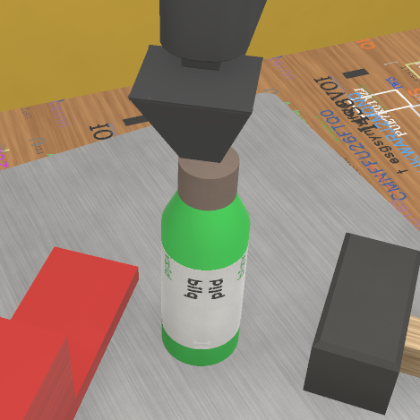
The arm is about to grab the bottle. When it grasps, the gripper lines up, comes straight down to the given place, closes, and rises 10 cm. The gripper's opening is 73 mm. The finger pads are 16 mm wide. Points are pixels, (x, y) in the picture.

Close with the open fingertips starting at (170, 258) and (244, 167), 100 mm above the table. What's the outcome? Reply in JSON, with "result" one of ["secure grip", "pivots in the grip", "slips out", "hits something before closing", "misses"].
{"result": "secure grip"}
